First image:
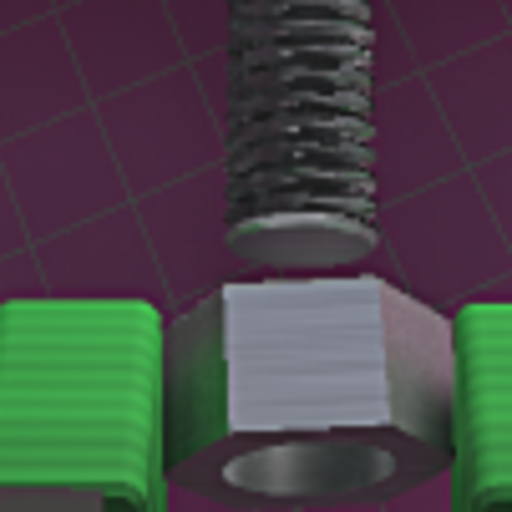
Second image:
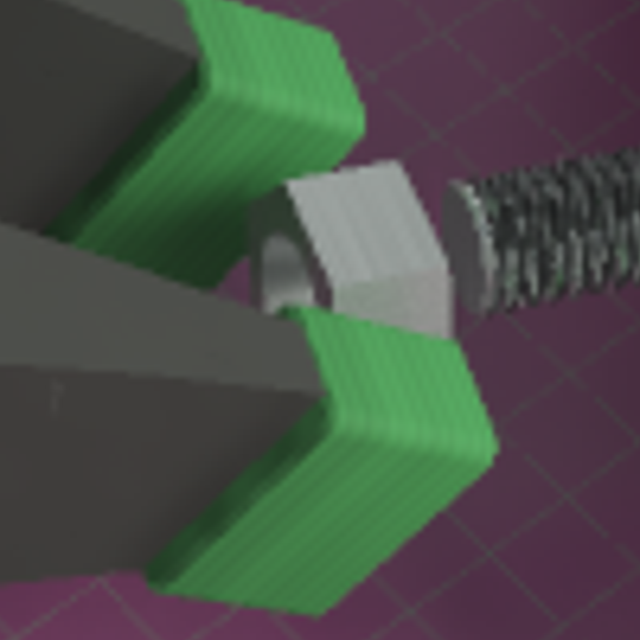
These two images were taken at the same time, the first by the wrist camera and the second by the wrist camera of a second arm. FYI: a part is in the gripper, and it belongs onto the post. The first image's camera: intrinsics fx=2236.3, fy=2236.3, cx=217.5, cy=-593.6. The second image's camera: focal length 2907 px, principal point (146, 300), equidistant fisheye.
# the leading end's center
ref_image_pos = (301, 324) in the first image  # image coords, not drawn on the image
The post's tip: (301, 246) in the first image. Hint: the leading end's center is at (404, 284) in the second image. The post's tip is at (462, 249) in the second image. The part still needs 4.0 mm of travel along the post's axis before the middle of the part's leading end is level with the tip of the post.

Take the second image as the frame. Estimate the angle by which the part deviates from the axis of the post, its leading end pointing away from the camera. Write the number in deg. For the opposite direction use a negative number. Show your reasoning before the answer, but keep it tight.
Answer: If it were straight, the part would be seen about 75° from end-on
It's seen about 69° from end-on
Its tail end leans 75 - 69 = 6° closer to the camera, so its leading end points farther from the camera
Final answer: +6
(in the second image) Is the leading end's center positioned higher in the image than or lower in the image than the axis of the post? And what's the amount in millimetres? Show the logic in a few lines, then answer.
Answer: Leading end at (404, 284), post at (462, 249)
Gap along the axis ≈ 4.0 mm
Pushed straight on, it lands at (458, 273)
Its miss has a component of 22.8 px down in the image
Scale that way ≈ 14.45 px/mm
Offset = 22.8 / 14.45 = 1.6 mm
Final answer: Lower, 1.6 mm
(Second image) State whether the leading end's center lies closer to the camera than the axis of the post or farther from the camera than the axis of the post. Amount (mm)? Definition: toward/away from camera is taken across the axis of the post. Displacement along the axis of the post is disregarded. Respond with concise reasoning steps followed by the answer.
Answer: The second image: leading end at (404, 284), post at (462, 249)
The first image: leading end at (301, 324), post at (301, 246)
Let g be the gap along the axis, d the offset away from the second image's camera, and s the offset downward in the second image
s ≈ 1.6 mm
In the second image it looks 4.5 mm out along the axis: 0.96 g + 0.29 d = 4.5
In the first image it looks 0.0 mm across the axis (right is positive): -0.57 d + 0.82 s = 0.0
Solving: g = 4.0 mm, d = 2.3 mm
Final answer: Farther, 2.3 mm
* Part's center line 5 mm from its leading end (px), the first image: (306, 408)
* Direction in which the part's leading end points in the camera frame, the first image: [-0.04, -0.75, 0.66]
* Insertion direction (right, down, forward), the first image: [0.01, -0.81, 0.59]
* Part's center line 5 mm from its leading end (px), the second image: (337, 297)
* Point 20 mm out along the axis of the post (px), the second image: (183, 304)
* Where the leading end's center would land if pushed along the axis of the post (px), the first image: (301, 259)
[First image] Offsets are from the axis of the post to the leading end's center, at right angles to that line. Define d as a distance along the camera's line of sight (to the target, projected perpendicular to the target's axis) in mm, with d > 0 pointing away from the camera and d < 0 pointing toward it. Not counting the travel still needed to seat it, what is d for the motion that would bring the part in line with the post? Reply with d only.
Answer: -2.8
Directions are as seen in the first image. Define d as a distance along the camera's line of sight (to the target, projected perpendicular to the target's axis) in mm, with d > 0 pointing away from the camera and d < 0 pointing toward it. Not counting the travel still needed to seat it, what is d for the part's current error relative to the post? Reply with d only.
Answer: 2.8
